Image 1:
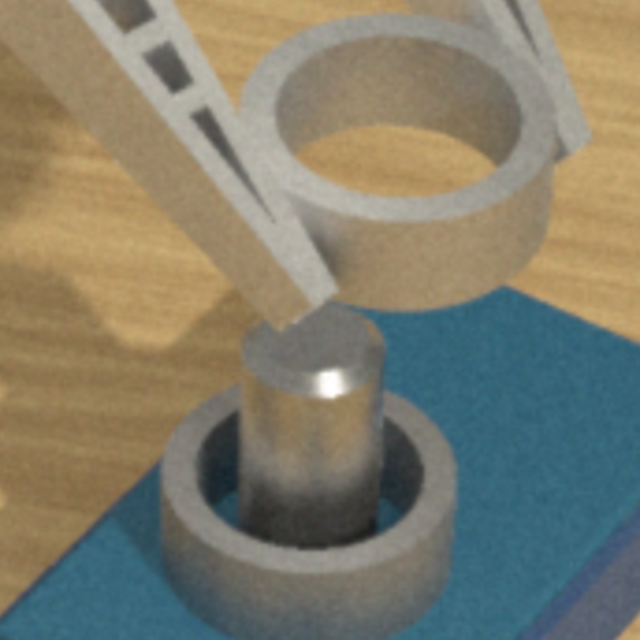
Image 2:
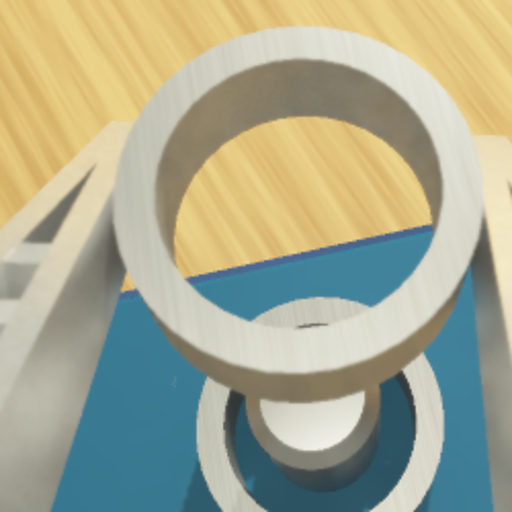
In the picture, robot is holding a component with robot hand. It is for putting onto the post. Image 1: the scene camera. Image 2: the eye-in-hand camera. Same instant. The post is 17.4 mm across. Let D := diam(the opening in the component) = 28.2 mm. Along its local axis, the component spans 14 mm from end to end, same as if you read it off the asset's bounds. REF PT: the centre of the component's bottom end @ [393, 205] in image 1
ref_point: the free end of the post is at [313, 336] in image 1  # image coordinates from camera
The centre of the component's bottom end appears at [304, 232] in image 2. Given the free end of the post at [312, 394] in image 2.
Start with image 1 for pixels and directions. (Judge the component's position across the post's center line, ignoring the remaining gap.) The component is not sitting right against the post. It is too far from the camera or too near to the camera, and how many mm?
Too near to the camera, by 8.8 mm.
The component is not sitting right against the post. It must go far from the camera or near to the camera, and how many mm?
Far from the camera, by 8.8 mm.
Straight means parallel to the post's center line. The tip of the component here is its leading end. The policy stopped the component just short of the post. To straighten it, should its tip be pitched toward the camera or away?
Its tip should be pitched toward the camera.
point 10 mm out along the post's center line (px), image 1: [316, 272]
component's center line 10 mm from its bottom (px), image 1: [396, 140]
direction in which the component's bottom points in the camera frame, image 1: [-0.01, 0.78, 0.63]
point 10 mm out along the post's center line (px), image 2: [307, 380]
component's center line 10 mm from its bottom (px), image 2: [300, 198]
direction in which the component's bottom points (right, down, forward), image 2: [-0.02, 0.51, 0.86]
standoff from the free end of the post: 27.9 mm
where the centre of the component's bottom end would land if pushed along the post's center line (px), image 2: [317, 297]
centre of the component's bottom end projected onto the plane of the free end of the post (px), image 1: [384, 388]
